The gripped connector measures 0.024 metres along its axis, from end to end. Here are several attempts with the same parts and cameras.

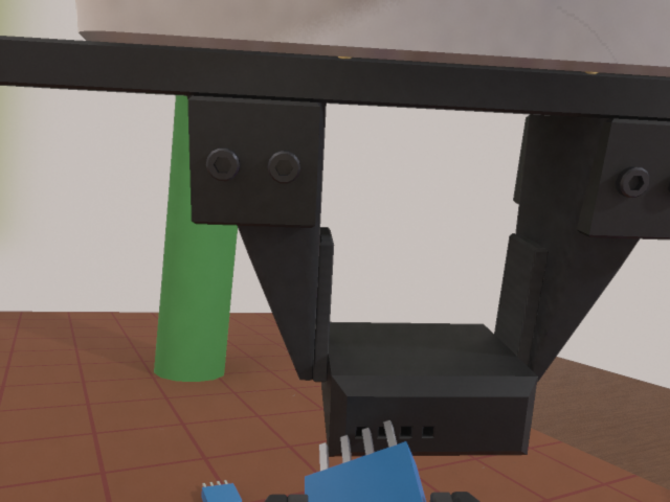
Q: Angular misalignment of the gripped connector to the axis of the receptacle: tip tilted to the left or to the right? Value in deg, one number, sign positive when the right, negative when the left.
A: +3

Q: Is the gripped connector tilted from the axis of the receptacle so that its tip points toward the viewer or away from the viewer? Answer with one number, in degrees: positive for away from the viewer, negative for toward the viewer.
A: -8

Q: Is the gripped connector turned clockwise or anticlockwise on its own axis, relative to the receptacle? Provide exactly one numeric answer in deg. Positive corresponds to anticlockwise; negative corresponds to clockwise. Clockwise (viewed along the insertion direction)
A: +24

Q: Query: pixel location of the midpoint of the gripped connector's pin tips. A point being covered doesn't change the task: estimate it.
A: [355, 435]

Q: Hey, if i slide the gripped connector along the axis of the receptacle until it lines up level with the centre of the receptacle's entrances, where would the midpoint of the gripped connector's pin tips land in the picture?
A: [355, 432]

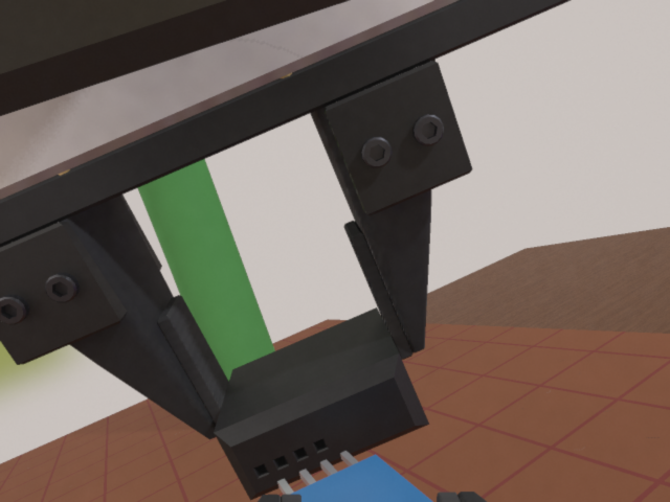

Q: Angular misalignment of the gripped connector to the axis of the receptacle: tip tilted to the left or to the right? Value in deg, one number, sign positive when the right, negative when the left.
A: -21

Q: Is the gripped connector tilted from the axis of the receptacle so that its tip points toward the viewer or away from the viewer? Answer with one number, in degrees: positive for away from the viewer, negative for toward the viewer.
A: +9

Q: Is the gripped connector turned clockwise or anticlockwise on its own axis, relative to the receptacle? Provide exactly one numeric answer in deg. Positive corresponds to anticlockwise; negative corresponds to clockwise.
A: -13

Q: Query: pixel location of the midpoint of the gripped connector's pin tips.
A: [313, 468]

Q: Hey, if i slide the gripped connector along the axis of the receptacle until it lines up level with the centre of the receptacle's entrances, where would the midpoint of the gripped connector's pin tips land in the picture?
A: [312, 448]

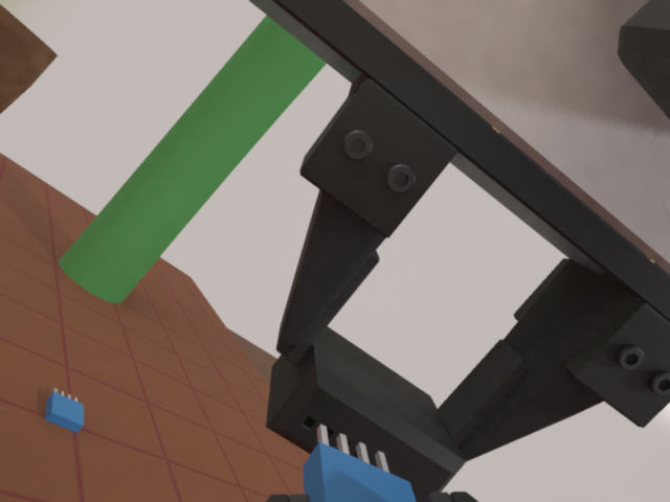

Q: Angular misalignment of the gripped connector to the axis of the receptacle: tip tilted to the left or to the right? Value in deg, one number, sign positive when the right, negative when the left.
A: 0

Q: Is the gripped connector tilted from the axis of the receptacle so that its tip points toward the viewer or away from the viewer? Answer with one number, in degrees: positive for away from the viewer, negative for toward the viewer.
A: -5

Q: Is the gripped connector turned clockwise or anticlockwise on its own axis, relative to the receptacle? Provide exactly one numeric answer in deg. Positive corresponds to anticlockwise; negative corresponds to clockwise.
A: +6

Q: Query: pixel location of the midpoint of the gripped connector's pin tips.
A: [350, 441]

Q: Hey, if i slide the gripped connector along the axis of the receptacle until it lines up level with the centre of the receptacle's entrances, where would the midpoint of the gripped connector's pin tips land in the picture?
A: [347, 421]

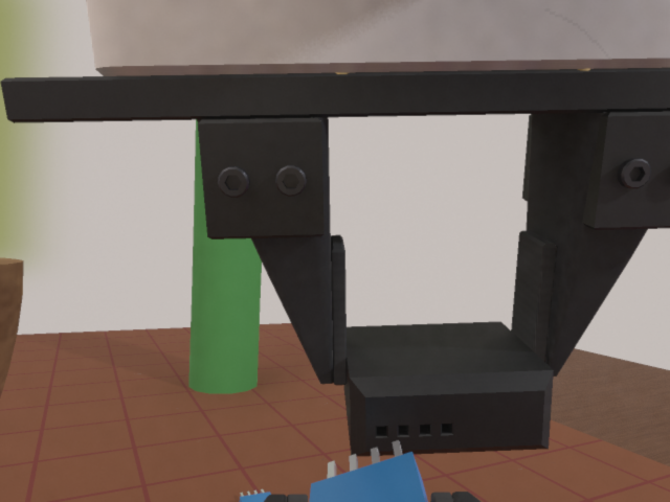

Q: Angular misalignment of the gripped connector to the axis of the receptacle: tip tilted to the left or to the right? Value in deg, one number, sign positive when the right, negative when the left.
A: +2

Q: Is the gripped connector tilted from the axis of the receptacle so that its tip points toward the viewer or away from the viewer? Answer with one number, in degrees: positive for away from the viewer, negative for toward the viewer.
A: +4

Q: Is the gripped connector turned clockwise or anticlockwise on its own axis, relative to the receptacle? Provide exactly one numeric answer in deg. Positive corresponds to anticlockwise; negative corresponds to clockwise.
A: +18

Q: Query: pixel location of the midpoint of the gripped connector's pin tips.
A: [364, 454]

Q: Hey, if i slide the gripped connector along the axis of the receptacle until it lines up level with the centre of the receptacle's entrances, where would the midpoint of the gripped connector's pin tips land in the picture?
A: [362, 445]

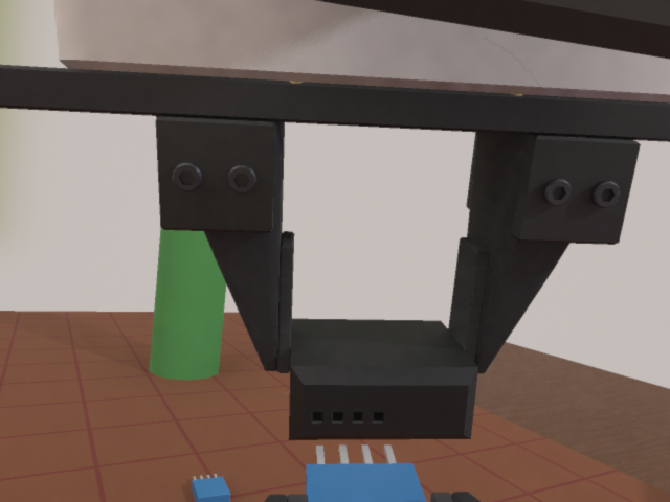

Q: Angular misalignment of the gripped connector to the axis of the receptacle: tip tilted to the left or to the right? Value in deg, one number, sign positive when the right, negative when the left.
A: 0

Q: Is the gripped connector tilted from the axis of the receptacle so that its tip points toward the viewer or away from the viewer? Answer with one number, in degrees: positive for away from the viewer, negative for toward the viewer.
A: 0

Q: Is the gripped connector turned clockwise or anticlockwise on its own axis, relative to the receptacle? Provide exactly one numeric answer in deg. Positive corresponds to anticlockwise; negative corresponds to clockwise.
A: 0

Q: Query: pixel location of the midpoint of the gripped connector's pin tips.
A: [353, 448]

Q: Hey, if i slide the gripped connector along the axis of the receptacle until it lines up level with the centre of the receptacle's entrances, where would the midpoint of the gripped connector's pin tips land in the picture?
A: [348, 417]

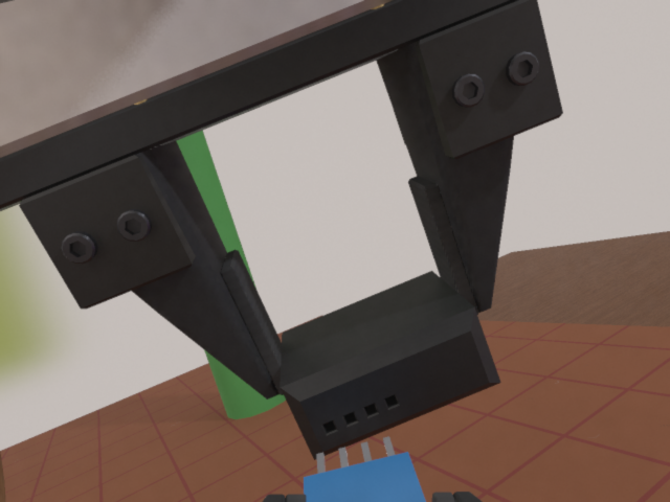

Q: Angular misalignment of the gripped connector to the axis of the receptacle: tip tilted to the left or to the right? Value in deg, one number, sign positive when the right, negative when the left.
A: +1

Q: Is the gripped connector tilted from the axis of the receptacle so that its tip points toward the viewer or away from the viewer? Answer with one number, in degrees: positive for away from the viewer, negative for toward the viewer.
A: 0

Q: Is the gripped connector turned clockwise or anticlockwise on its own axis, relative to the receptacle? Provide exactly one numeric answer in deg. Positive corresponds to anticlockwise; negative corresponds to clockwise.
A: -9

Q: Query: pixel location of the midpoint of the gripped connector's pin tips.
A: [353, 448]

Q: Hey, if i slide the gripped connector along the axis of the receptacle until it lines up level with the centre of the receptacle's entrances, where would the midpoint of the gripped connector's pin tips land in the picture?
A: [352, 441]

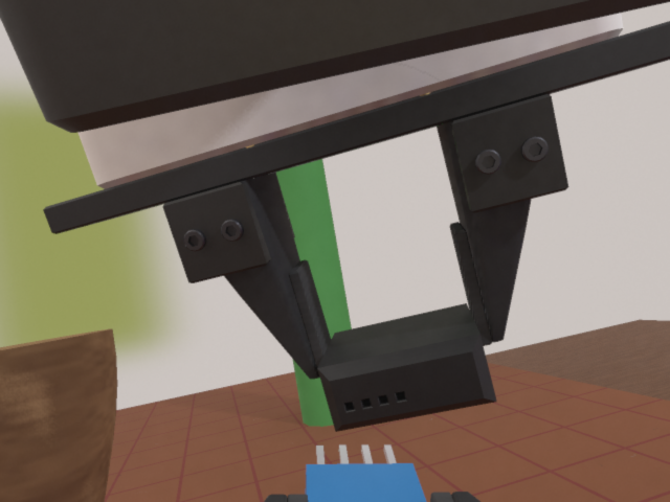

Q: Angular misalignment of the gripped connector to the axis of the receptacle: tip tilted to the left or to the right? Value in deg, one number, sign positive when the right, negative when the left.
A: -13

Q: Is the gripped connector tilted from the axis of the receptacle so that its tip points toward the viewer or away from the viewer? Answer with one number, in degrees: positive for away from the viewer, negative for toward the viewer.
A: -2

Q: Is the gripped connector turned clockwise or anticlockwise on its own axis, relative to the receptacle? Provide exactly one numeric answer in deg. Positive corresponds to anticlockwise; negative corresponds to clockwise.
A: -18

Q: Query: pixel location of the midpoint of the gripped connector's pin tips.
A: [353, 448]

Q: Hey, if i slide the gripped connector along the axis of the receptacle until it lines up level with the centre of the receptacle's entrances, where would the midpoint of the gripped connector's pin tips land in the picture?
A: [366, 389]

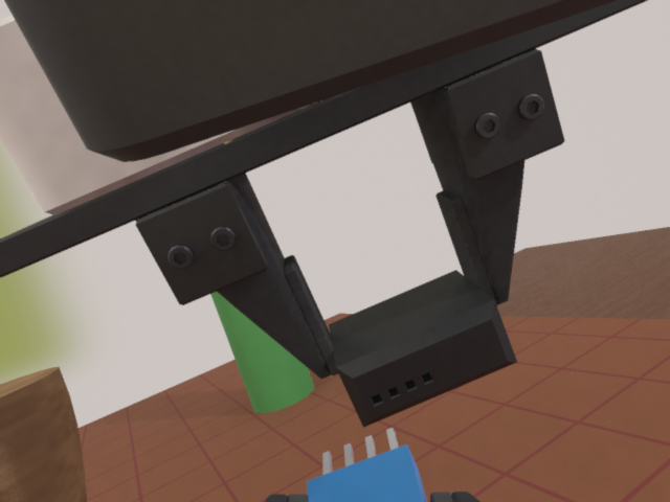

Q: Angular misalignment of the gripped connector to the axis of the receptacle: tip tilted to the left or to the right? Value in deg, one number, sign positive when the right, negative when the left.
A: +3

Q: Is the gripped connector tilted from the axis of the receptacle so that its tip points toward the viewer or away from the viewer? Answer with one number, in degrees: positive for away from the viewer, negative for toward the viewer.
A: -3

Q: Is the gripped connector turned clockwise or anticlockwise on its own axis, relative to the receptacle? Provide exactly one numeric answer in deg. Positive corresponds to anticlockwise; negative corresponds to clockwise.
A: -1

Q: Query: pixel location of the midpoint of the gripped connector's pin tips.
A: [358, 443]

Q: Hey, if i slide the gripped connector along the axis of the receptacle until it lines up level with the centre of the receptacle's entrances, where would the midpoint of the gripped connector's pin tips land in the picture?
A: [347, 387]
